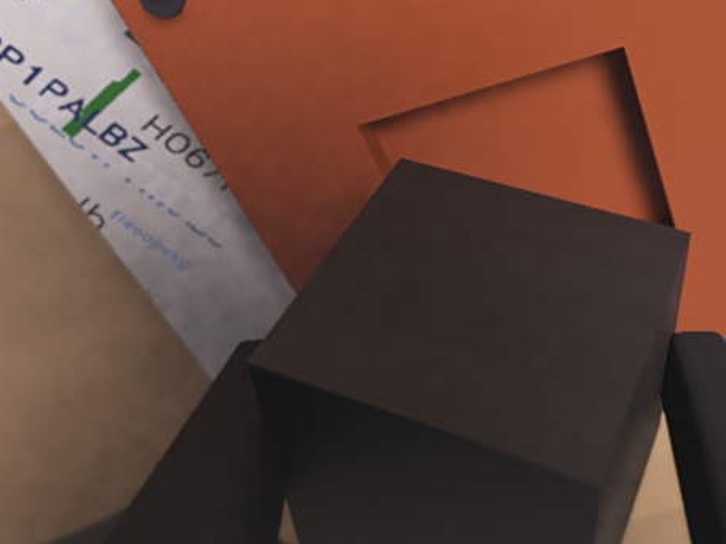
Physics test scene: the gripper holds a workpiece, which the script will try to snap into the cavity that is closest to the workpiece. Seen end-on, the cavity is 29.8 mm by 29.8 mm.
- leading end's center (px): [537, 296]
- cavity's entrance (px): [528, 191]
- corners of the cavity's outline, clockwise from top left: [357, 125], [624, 46], [682, 251], [450, 311]
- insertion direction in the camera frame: [-0.03, -0.59, 0.81]
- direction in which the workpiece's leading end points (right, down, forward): [0.38, -0.60, 0.71]
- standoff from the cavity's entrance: 17.1 mm
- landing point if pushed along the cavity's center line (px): [528, 191]

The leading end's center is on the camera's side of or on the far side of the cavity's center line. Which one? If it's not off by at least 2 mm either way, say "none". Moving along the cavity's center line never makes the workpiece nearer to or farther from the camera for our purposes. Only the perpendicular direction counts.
none

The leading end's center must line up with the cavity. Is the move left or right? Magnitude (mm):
0.1 mm right

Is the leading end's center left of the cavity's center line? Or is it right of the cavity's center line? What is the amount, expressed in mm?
0.1 mm left

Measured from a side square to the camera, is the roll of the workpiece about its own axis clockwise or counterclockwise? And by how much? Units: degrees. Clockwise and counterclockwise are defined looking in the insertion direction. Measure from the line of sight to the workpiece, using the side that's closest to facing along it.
17° counterclockwise

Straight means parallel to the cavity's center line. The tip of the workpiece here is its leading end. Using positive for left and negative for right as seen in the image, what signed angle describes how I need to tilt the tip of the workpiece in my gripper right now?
24°

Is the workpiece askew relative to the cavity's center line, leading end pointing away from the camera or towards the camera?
towards

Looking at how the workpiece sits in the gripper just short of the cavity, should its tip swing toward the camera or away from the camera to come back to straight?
Its tip should swing 2° away from the camera.

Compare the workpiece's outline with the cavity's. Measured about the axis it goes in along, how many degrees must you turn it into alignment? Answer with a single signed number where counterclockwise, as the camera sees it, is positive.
+18 degrees

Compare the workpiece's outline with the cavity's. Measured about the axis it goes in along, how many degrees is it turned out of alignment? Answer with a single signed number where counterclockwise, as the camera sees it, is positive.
-18 degrees
